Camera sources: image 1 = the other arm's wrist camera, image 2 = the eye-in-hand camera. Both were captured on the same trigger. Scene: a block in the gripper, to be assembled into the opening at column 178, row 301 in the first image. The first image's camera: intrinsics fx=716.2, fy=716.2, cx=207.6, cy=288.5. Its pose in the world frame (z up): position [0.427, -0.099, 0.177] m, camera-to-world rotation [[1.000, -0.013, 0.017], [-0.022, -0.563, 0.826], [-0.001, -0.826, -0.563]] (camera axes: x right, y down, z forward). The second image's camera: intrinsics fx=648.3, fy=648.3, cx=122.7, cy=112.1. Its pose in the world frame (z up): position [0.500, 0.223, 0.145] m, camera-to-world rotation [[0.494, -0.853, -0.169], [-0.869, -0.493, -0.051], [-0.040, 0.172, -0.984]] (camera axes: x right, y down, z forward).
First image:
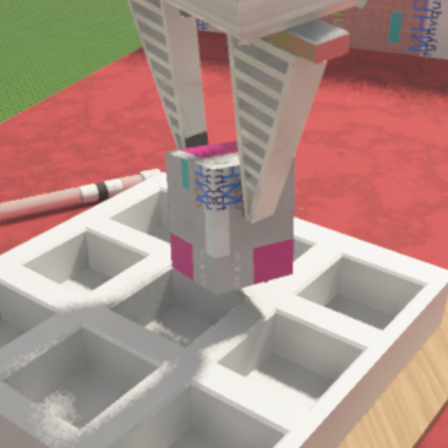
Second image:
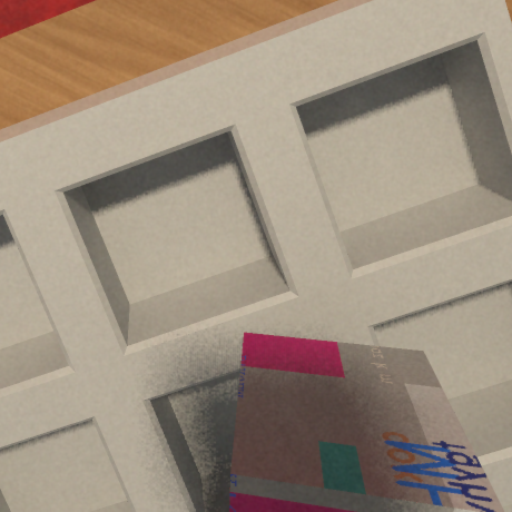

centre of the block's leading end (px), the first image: [231, 270]
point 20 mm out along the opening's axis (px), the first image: [176, 261]
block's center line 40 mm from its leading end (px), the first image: [229, 174]
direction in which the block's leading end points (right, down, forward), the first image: [0.03, 0.92, 0.39]
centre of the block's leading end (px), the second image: [327, 422]
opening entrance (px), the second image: [258, 449]
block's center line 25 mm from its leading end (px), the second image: [339, 502]
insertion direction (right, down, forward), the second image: [0.04, -0.17, 0.98]
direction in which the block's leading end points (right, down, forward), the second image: [0.22, -0.10, 0.97]
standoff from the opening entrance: 16 mm
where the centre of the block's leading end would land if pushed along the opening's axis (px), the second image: [309, 379]
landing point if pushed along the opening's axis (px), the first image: [230, 301]
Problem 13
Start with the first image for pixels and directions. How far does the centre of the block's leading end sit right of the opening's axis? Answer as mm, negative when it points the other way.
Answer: +22
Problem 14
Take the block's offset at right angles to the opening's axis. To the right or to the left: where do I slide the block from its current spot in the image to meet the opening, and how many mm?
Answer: To the left, 22 mm
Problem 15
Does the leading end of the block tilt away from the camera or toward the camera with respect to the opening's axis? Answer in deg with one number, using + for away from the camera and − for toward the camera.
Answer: -11.2
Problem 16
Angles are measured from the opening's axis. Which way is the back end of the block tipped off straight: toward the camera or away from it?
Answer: The back end is tipped away from the camera.
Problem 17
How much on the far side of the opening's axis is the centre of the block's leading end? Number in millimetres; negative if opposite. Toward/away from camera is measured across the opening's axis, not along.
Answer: 0
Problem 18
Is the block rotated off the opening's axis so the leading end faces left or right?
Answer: right
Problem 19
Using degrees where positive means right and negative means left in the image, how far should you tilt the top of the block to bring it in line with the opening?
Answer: 1.7°
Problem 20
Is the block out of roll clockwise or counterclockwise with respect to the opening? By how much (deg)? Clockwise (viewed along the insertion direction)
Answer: clockwise, 21.3°
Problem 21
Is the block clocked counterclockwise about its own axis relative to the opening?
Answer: no
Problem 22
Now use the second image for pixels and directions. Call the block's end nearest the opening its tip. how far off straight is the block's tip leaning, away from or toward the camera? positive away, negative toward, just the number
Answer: +7.3°
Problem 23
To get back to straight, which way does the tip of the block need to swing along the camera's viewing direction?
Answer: Toward the camera
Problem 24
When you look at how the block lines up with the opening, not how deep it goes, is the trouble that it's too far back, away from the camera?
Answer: No
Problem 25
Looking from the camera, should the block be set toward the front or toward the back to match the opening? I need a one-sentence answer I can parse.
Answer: It should be set toward the back.
